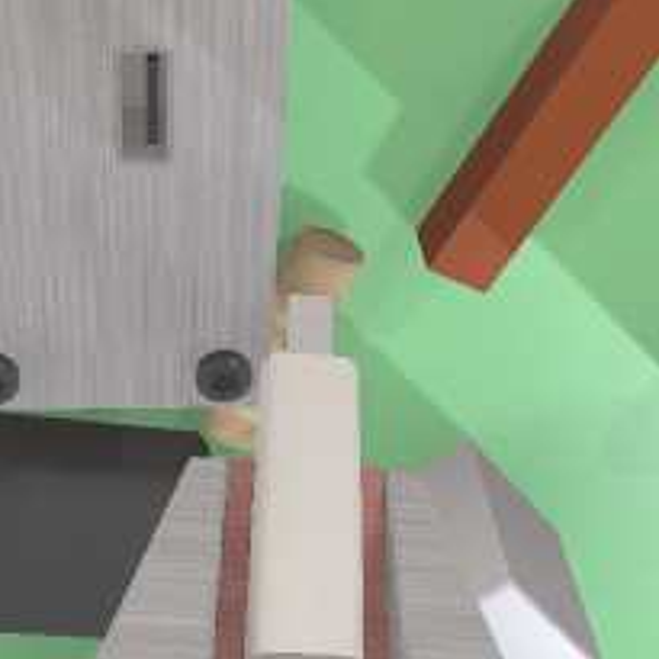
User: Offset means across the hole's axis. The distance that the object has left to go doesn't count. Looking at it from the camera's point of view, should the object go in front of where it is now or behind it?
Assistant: front
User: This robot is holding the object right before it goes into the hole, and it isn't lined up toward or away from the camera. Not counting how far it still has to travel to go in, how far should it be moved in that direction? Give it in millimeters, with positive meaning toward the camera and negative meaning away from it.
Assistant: +20 mm
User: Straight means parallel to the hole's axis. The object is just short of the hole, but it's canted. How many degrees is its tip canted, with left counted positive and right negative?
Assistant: -7°
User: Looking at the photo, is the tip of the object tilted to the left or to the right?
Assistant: To the right.
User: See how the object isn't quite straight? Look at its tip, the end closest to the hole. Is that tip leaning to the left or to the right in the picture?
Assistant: Right
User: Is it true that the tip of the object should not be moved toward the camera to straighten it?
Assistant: Yes
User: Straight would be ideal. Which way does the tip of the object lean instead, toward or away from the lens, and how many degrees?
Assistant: Toward the lens, 4°
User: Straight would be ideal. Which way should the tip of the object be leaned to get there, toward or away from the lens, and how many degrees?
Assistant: Away from the lens, 4°
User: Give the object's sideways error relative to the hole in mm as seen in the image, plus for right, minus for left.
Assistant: +14 mm
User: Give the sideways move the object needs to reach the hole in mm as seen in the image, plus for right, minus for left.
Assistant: -14 mm
